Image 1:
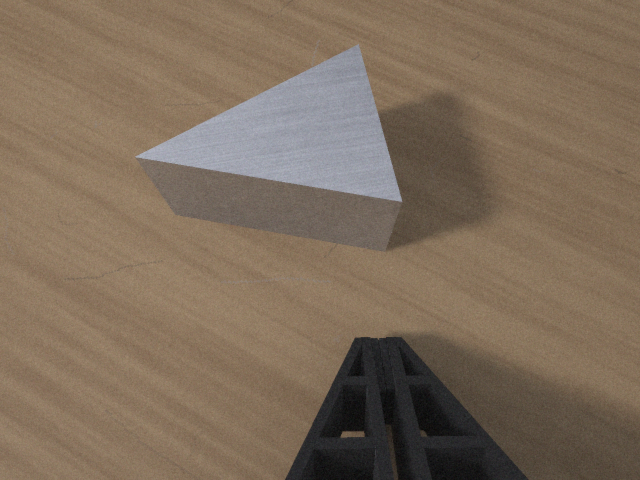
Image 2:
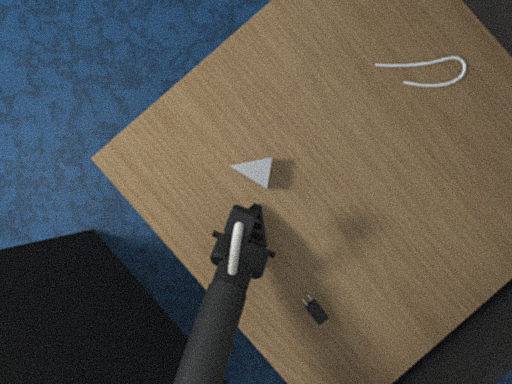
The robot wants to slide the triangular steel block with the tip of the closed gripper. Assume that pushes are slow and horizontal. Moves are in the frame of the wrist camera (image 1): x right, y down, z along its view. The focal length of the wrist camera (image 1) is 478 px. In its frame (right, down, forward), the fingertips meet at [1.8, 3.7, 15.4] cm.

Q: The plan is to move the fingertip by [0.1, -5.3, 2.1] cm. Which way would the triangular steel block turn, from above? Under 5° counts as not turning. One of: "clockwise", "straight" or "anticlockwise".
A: anticlockwise

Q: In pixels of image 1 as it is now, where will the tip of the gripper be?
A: [374, 195]

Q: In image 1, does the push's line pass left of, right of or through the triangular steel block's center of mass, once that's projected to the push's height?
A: Right of it
